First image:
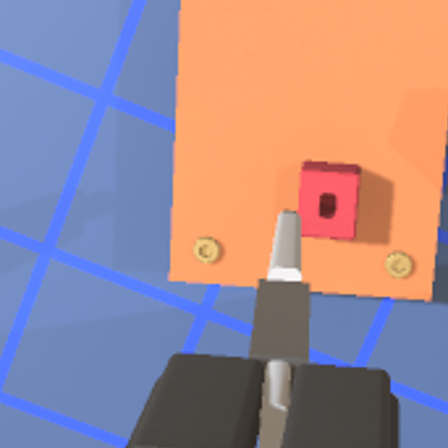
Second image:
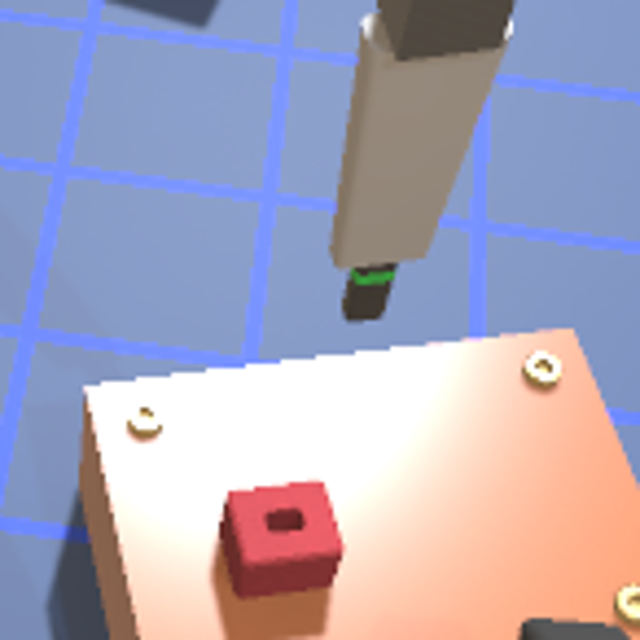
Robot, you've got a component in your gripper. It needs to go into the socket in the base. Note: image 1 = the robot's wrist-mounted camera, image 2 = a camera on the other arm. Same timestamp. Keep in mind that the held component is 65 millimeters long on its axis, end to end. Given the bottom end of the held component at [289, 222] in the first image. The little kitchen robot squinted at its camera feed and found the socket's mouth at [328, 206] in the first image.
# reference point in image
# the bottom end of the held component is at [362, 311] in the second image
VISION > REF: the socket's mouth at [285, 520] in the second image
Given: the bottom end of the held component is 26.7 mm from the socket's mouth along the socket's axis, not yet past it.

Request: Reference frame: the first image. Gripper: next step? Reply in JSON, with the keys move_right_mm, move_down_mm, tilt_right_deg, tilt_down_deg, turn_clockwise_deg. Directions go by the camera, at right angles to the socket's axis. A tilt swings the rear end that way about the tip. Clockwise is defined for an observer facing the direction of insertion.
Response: {"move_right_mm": 4.0, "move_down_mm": 4.2, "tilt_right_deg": -2, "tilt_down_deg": -3, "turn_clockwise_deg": 0}
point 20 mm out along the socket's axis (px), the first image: [323, 241]
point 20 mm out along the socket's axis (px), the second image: [318, 402]
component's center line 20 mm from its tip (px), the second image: [403, 154]
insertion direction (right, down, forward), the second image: [-0.03, 0.52, 0.85]
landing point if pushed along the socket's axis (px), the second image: [312, 478]
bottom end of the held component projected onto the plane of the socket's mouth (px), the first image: [299, 178]
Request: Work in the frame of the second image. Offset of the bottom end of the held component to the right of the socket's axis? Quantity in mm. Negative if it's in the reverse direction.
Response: 1.4
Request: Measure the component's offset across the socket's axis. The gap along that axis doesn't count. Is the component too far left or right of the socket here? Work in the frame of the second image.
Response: right
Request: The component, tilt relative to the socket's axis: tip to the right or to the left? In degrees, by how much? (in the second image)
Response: 1 degree right
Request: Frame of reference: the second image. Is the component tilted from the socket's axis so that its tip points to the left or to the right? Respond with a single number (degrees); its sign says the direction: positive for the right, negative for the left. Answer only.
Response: 1
